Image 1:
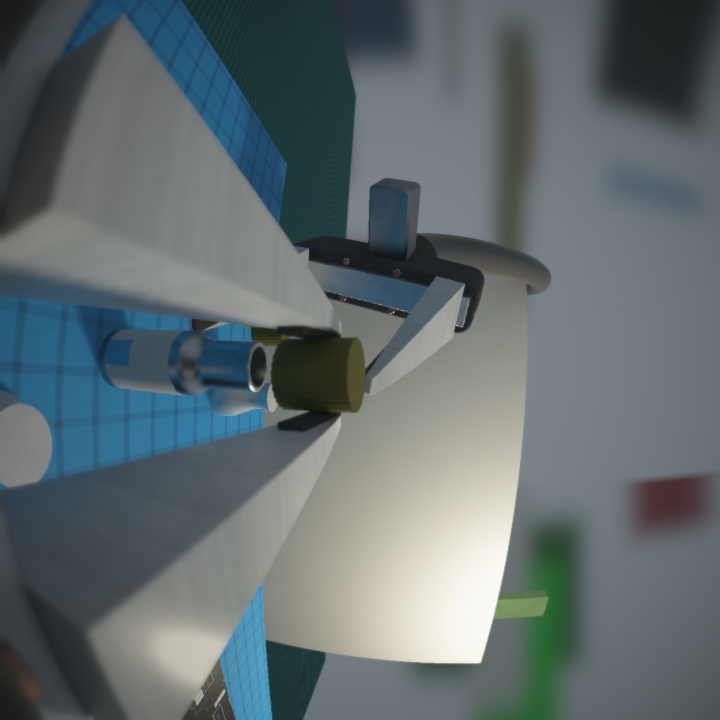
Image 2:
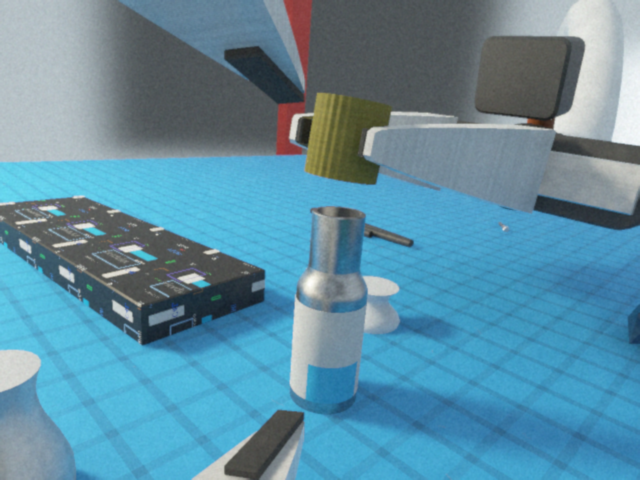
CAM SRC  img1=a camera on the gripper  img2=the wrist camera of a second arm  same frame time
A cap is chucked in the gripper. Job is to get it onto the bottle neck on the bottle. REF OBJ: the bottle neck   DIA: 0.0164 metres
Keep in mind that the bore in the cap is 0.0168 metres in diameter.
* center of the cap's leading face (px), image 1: [286, 374]
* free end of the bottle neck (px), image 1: [258, 366]
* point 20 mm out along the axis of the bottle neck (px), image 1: [318, 370]
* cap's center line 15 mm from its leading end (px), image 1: [332, 374]
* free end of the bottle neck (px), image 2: [339, 211]
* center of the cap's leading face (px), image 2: [340, 177]
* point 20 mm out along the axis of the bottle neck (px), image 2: [345, 145]
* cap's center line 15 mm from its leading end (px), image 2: [349, 126]
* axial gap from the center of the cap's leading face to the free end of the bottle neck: 10 mm
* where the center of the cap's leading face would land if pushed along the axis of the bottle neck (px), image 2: [337, 210]
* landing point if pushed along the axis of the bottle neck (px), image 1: [257, 372]
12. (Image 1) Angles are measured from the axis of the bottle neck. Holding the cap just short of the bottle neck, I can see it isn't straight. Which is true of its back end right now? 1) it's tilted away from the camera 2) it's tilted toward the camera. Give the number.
2
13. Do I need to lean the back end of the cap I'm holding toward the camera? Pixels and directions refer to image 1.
No.
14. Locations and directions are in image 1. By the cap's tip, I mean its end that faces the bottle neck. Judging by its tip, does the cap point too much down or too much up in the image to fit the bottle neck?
down
